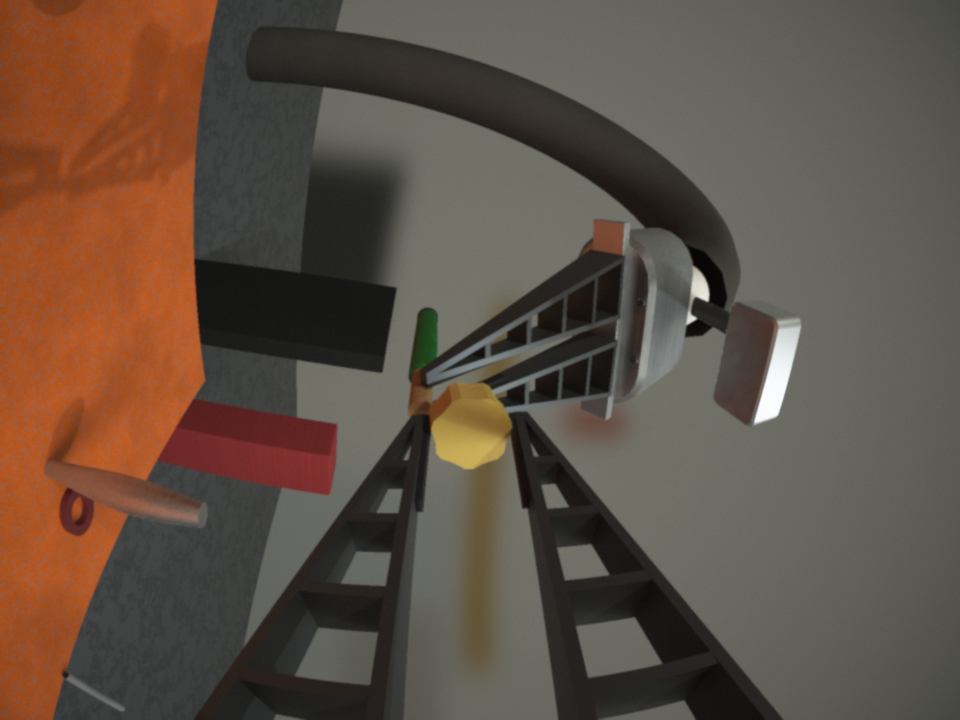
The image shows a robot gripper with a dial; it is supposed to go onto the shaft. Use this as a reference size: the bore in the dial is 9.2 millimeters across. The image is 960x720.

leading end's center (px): (466, 415)
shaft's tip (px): (419, 412)
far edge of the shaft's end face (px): (420, 422)
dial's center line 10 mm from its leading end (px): (470, 428)
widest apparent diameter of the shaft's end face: 24 px
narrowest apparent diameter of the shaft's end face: 21 px
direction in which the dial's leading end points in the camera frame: [-0.15, -0.31, 0.94]
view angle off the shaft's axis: 30°
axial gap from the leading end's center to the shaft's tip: 6.0 mm
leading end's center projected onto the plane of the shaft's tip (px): (465, 407)
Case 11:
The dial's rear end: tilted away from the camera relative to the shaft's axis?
no
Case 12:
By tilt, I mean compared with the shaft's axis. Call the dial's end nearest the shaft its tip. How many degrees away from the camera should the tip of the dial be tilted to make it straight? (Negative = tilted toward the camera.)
-5°
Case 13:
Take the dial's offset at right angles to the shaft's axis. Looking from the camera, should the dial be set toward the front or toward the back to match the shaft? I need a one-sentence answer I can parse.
It should be set toward the back.
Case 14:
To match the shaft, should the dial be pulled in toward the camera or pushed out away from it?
Pushed out
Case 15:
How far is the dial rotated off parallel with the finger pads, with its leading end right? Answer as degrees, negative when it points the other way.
-7
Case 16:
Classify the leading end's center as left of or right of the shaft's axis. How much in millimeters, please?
right, 16.7 mm
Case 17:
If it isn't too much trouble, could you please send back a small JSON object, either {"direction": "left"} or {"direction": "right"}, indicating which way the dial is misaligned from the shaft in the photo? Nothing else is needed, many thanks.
{"direction": "right"}
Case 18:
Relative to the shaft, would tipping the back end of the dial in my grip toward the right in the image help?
No
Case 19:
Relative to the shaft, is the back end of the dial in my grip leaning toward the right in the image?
Yes
